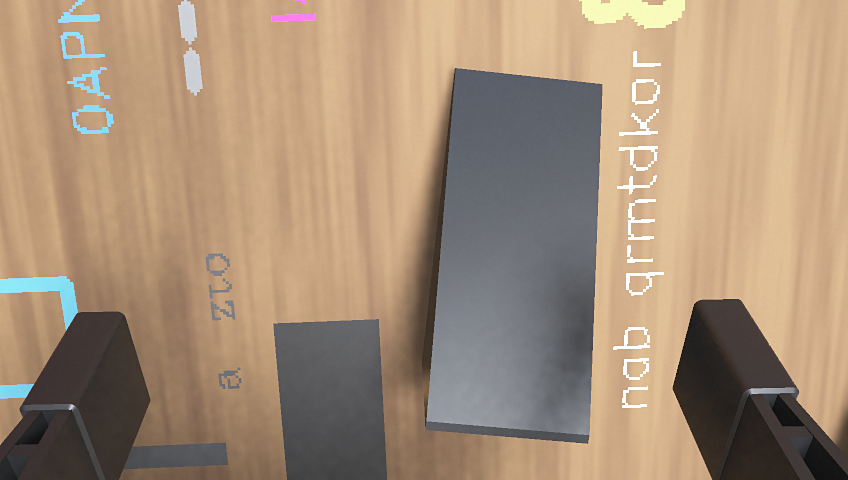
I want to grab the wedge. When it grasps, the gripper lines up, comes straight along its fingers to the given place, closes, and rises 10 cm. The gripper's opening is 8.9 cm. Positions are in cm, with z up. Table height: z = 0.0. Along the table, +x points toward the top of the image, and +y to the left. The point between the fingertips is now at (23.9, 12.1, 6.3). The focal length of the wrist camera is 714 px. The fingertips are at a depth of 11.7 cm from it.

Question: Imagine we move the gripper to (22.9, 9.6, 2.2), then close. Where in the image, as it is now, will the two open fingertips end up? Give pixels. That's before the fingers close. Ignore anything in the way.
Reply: (323, 326) and (720, 318)

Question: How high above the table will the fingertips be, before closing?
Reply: 2.2 cm

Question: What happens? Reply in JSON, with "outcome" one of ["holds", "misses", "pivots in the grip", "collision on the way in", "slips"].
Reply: {"outcome": "holds"}

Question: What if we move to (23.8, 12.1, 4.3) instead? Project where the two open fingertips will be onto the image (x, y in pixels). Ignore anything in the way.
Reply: (177, 325) and (643, 316)

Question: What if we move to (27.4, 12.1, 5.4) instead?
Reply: (139, 138) and (679, 130)

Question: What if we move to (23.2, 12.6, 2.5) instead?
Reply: (184, 321) and (593, 312)

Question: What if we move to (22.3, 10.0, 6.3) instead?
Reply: (277, 444) and (799, 431)

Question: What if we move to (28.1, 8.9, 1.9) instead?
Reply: (352, 89) and (772, 83)
